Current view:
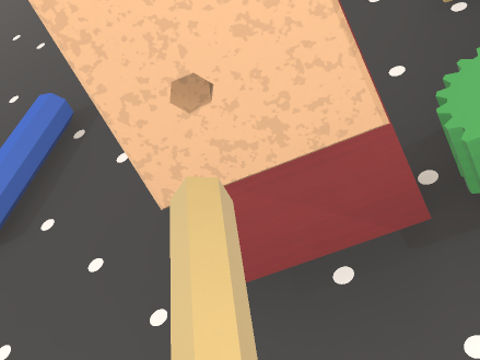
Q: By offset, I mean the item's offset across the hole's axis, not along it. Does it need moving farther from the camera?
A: Yes.
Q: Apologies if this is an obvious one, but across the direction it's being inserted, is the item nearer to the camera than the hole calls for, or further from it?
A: nearer
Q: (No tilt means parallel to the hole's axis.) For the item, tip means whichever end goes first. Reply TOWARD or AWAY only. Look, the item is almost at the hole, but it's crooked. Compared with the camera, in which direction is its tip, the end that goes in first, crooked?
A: AWAY
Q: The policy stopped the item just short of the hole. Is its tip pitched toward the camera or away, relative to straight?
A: Its tip is pitched away from the camera.
